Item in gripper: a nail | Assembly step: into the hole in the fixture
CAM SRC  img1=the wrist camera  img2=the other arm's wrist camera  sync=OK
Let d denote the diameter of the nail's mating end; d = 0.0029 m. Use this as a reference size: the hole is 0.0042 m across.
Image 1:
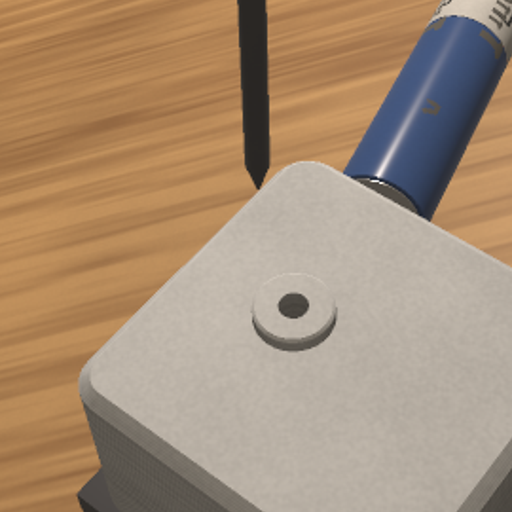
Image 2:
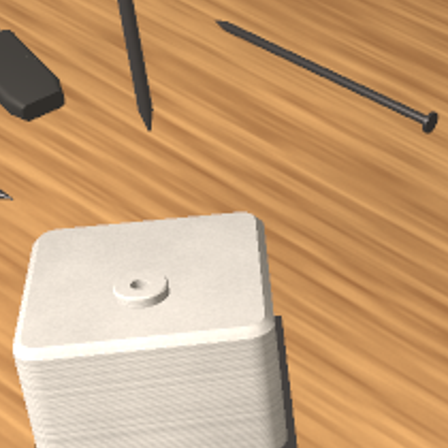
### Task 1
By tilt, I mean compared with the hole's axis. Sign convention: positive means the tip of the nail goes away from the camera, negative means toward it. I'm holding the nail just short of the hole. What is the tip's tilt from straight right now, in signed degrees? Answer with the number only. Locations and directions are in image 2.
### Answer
-2
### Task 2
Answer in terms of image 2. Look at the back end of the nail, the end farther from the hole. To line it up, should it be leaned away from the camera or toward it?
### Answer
Toward it
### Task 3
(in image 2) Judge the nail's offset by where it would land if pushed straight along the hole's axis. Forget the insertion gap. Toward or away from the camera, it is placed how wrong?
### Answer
Too far away from the camera
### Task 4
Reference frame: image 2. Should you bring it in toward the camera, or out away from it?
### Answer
In toward the camera
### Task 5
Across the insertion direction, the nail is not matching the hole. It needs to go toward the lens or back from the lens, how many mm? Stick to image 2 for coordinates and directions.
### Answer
Toward the lens, 1.2 mm.
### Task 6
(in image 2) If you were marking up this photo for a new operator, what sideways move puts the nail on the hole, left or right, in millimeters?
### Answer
Left, 6.8 mm
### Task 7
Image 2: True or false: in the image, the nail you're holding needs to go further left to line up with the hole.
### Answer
True
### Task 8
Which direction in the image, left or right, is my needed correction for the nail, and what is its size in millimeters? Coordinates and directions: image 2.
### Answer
Left, 6.8 mm
